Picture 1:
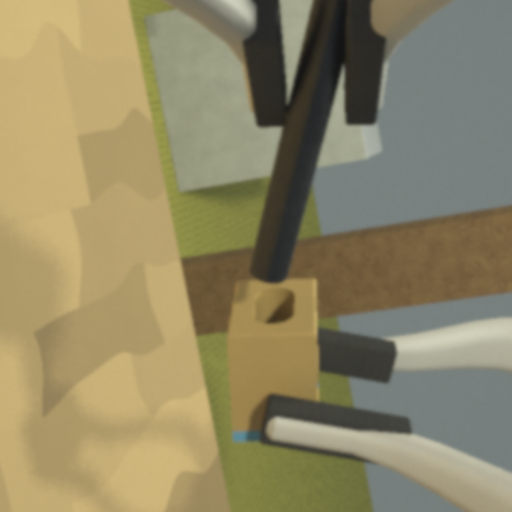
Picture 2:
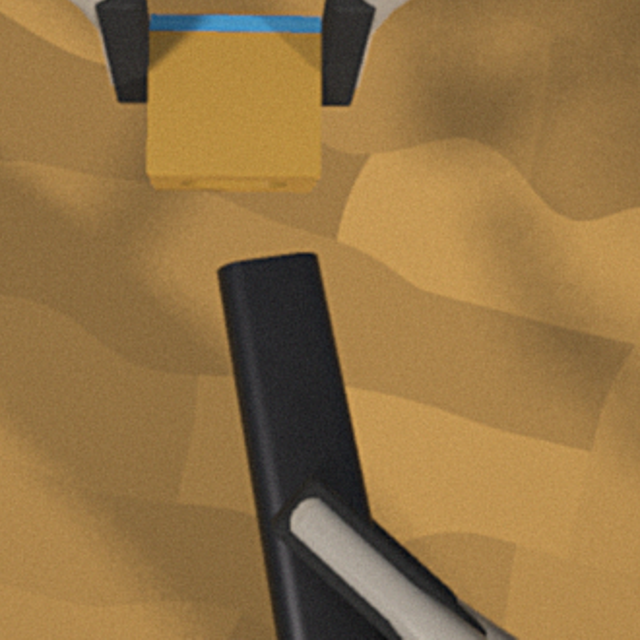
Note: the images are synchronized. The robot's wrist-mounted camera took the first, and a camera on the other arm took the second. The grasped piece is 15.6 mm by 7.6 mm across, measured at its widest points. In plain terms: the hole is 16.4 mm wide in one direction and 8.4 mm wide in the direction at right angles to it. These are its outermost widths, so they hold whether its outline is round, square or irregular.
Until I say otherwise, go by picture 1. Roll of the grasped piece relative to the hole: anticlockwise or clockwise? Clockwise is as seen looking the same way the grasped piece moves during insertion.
Clockwise

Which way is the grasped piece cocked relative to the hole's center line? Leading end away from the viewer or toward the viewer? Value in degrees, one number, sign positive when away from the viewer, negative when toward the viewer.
11

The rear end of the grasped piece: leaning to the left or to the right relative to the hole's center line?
Right

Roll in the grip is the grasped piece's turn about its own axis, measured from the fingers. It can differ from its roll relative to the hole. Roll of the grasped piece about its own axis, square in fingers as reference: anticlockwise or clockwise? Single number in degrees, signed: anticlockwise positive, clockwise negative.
-6

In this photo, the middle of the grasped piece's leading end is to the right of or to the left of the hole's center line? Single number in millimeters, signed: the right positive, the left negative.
-0.2

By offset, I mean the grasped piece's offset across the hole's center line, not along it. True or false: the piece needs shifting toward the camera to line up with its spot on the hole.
False

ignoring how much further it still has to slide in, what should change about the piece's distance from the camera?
make it farther
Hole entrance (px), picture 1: (274, 304)
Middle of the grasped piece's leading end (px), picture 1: (271, 260)
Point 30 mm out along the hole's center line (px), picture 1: (267, 165)
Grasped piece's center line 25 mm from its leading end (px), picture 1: (299, 148)
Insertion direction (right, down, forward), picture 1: [0.02, 0.94, 0.33]
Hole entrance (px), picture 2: (233, 184)
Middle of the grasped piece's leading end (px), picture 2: (267, 264)
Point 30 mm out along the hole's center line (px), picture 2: (231, 385)
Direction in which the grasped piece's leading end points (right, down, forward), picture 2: [-0.16, -0.90, 0.39]
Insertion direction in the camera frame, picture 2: [0.01, -0.99, 0.16]
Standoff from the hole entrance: 12.2 mm
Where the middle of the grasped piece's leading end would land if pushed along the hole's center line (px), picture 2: (268, 184)
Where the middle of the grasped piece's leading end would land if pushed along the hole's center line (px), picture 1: (273, 316)

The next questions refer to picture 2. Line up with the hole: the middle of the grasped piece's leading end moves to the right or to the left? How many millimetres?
Left, 5.3 mm

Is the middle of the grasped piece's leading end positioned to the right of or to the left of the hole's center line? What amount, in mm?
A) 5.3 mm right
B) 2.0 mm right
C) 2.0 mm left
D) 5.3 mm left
A
